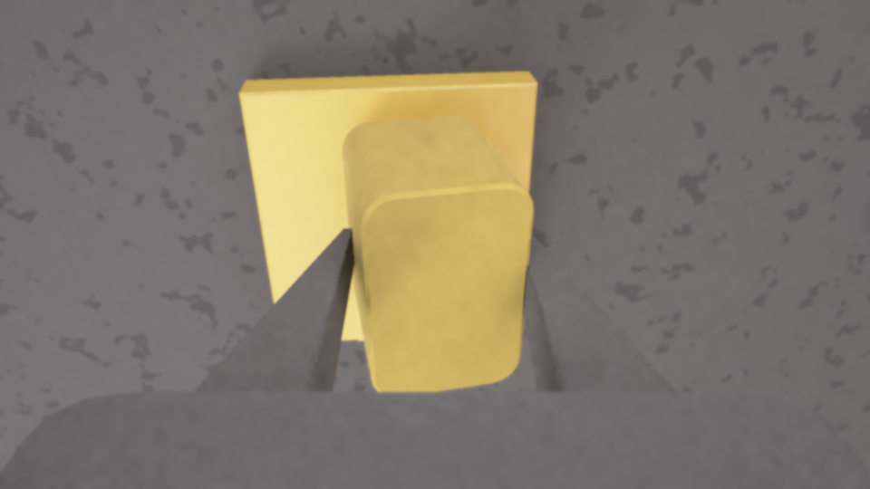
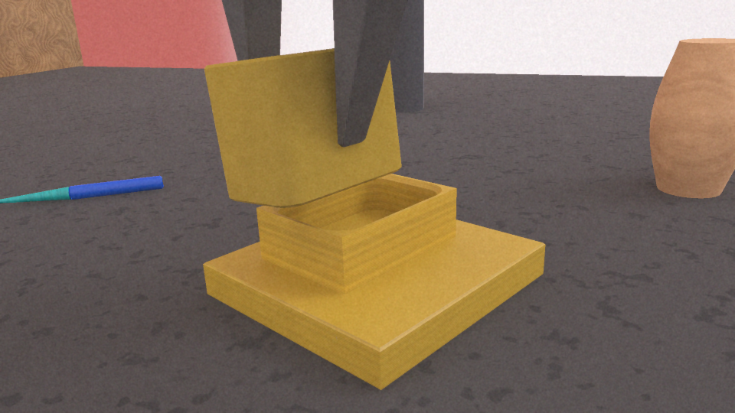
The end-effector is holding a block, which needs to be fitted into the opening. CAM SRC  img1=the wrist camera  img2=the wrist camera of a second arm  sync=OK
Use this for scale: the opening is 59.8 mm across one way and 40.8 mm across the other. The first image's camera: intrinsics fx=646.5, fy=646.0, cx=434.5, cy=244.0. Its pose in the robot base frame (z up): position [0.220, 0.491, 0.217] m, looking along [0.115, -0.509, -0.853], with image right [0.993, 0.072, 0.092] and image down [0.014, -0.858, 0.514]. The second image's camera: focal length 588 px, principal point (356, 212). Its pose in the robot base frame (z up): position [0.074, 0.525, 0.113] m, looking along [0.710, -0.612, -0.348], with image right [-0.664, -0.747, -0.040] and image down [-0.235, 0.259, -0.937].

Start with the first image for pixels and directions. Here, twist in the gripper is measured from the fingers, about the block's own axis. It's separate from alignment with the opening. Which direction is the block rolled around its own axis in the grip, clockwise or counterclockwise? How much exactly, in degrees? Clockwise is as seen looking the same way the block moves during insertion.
0 degrees
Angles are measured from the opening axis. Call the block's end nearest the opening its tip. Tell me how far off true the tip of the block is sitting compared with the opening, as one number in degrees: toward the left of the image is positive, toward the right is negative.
7°
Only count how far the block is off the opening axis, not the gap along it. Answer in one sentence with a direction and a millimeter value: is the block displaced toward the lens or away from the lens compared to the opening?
It is displaced 24.7 mm toward the lens.
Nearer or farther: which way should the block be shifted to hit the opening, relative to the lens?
Farther
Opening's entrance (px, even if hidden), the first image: (423, 258)
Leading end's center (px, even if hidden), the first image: (413, 211)
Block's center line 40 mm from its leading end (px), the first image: (443, 287)
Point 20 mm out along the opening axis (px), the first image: (428, 293)
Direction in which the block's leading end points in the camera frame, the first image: [-0.21, -0.50, 0.84]
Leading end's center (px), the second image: (318, 183)
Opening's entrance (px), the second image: (359, 197)
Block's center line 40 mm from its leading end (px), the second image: (301, 70)
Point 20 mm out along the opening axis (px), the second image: (357, 149)
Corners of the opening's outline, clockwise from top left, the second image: (268, 207), (372, 171), (445, 188), (342, 232)
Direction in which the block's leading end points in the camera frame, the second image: [0.13, 0.95, 0.27]
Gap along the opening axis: 13.0 mm
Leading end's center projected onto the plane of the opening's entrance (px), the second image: (320, 217)
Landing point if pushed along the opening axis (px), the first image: (410, 191)
